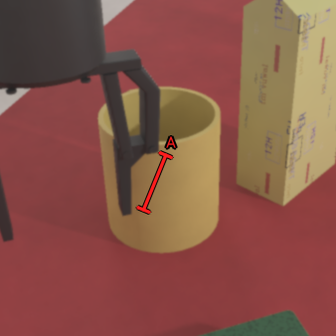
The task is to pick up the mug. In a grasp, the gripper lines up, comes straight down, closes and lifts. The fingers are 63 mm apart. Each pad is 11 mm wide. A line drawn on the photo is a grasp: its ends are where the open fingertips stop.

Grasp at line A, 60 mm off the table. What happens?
It's held firmly, and lifts cleanly.
